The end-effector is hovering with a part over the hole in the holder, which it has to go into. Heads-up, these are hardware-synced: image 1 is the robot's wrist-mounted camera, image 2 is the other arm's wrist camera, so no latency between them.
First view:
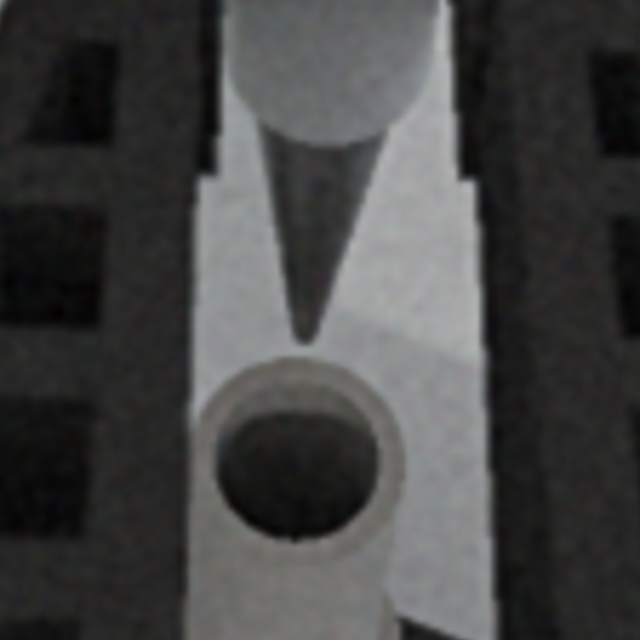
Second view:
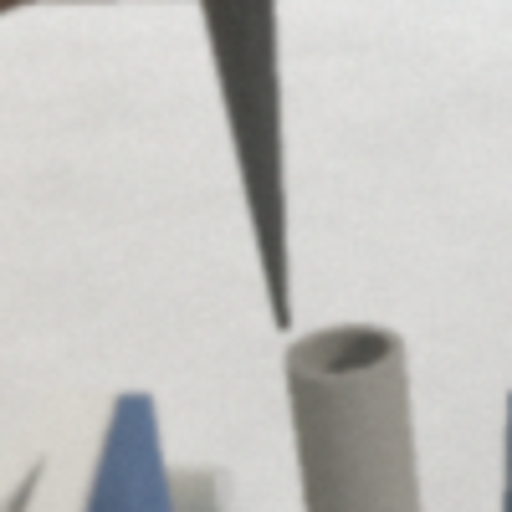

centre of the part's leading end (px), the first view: [304, 332]
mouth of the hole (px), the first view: [296, 460]
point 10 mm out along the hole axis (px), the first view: [300, 411]
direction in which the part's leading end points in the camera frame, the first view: [-0.02, 0.50, 0.87]
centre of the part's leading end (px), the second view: [283, 328]
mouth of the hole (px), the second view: [344, 350]
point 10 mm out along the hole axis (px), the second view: [334, 272]
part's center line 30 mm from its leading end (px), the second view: [249, 85]
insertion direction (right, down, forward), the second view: [0.08, 0.93, 0.36]
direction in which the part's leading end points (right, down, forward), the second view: [0.08, 0.93, 0.36]
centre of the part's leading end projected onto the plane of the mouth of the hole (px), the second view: [285, 339]
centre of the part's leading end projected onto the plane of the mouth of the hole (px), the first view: [304, 340]

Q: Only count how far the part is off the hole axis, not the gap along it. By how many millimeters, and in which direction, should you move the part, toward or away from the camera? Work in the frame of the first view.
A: 8.3 mm toward the camera

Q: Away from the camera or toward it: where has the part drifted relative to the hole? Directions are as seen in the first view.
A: Away from it

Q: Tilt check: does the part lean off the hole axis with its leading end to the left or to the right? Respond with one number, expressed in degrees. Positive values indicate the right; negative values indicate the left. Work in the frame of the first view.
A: 0

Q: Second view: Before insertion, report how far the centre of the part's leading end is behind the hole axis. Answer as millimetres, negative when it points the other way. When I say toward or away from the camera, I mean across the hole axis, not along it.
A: 4.9

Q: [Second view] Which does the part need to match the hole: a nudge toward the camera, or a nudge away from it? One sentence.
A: It needs a nudge toward the camera.
